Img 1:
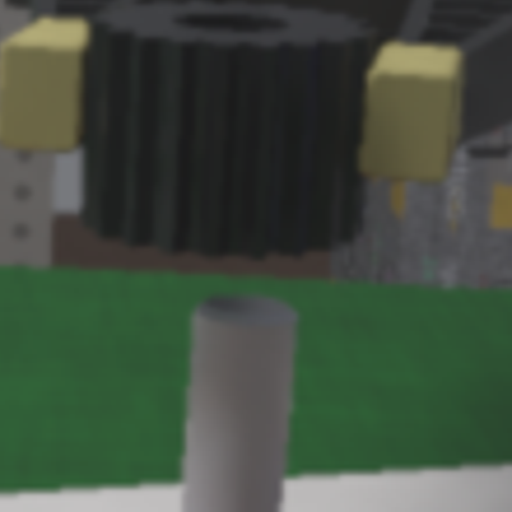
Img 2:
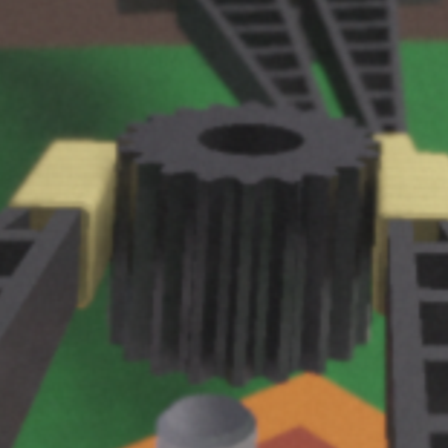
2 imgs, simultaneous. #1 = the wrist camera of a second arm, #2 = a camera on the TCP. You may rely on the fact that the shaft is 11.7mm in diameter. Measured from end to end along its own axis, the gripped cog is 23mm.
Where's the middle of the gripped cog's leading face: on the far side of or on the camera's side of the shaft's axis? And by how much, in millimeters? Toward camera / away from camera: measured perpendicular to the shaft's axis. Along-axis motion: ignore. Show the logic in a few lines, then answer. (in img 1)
Img 1: lower end at (220, 225), shaft at (246, 304)
Img 2: lower end at (240, 324), shaft at (207, 415)
Let g be the gap along the axis, d the offset away from img 1's camera, and s the offset to the right in img 1
s ≈ -3.5 mm
In img 1 it looks 8.7 mm out along the axis: 0.97 g + 0.23 d = 8.7
In img 2 it looks 9.9 mm out along the axis: 0.87 g - 0.49 d = 9.9
Solving: g = 9.7 mm, d = -3.0 mm
So: camera's side, 3.0 mm

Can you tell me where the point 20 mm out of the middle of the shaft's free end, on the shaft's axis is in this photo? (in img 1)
(258, 131)

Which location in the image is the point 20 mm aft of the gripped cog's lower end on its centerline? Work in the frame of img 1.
(229, 48)

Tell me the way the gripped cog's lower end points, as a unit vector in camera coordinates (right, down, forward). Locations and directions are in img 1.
[-0.03, 0.96, 0.28]

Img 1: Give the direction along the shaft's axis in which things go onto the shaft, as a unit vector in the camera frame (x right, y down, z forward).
[-0.05, 0.97, 0.25]

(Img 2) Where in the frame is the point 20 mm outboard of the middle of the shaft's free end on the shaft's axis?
(214, 252)

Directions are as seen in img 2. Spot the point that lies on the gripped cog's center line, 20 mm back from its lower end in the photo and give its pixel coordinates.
(250, 162)

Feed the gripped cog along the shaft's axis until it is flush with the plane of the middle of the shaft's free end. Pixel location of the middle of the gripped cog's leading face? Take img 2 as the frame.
(237, 400)

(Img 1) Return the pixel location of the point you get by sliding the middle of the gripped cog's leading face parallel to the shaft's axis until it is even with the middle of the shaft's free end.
(214, 308)

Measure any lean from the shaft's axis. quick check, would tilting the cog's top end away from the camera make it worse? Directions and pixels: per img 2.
yes
